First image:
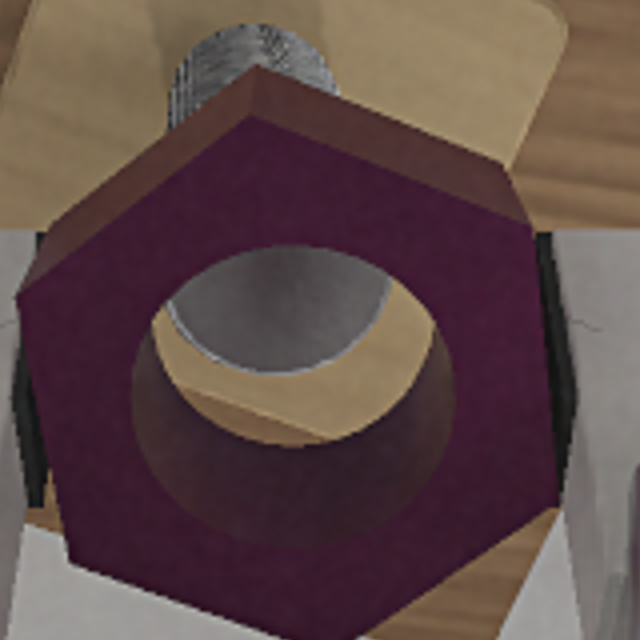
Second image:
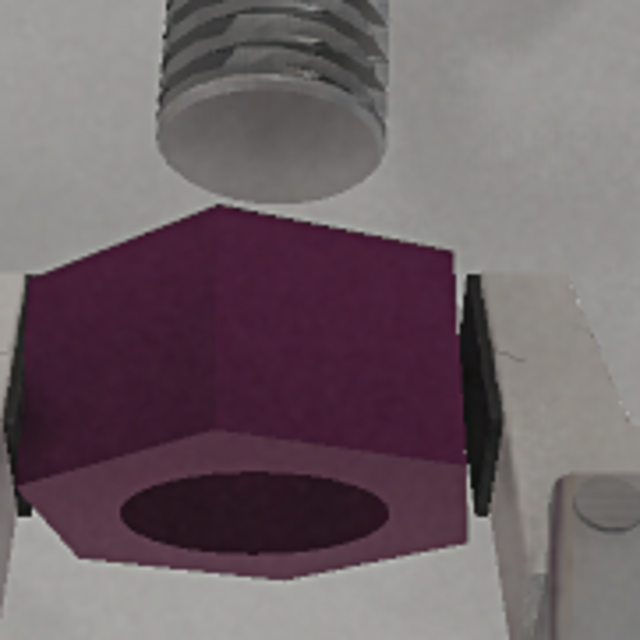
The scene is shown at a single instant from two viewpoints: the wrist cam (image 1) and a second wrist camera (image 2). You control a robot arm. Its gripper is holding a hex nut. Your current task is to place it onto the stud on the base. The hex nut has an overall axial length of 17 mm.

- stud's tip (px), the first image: x=277, y=267
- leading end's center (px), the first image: x=293, y=315
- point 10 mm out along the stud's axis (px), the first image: x=282, y=305
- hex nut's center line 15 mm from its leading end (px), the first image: x=293, y=390
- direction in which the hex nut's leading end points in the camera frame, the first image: [0.00, -0.34, 0.94]
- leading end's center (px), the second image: x=254, y=315
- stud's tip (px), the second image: x=270, y=150
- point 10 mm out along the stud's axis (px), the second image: x=264, y=256
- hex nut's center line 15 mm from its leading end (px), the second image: x=254, y=491
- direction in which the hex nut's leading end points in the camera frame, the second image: [0.00, -0.92, 0.39]
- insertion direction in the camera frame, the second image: [0.05, -0.92, 0.38]
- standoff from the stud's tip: 14.9 mm
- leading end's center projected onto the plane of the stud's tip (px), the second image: x=263, y=155
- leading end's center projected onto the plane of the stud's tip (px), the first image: x=283, y=257
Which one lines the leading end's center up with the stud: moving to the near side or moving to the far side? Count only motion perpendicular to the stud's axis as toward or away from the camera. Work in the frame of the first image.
far side
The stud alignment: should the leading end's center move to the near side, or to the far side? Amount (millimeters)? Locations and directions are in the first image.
far side, 0.8 mm
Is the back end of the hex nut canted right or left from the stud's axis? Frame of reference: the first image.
left
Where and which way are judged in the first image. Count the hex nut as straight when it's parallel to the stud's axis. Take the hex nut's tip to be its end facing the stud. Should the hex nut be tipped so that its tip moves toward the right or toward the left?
Its tip should move toward the left.
